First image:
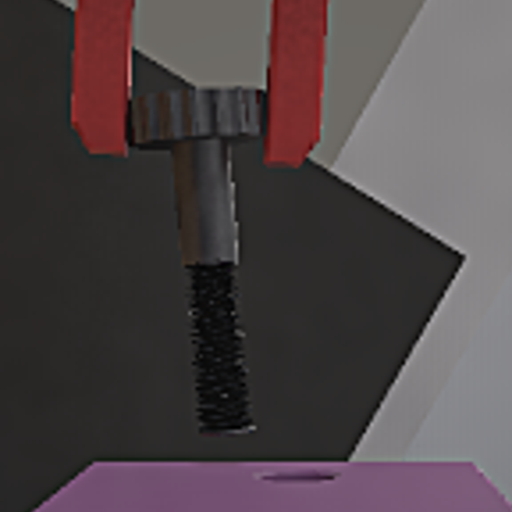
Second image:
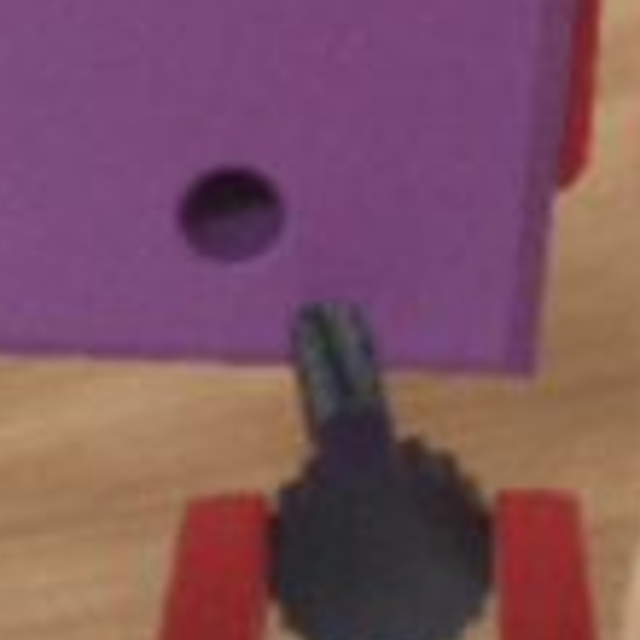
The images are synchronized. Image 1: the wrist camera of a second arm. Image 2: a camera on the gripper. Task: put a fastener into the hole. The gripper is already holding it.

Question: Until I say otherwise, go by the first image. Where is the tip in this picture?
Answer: (226, 432)
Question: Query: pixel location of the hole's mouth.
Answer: (297, 475)
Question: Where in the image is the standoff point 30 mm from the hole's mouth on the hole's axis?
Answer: (296, 99)
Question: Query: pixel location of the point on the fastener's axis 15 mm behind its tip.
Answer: (209, 256)
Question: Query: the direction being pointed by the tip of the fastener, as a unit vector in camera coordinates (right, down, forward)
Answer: [0.09, 0.99, 0.12]
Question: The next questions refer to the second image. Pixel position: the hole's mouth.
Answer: (232, 218)
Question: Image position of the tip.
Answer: (326, 332)
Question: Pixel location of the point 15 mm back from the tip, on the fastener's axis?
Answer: (355, 447)
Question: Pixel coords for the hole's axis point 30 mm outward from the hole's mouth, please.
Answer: (221, 455)
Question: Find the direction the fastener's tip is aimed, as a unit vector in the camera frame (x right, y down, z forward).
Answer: [-0.16, -0.34, 0.93]
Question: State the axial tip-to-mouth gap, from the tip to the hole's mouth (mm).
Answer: 3
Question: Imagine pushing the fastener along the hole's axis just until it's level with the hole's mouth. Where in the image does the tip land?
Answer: (326, 312)
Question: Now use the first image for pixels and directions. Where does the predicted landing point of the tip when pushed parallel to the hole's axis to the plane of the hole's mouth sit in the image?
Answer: (226, 465)
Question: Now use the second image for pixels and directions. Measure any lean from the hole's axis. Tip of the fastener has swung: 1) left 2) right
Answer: 1
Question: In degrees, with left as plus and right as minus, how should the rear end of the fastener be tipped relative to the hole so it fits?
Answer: +5°
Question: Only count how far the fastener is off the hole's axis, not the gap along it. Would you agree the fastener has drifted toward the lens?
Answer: No
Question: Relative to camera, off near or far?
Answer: Far
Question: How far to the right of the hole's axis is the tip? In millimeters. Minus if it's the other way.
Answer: +6
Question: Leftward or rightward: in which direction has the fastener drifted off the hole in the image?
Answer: Rightward
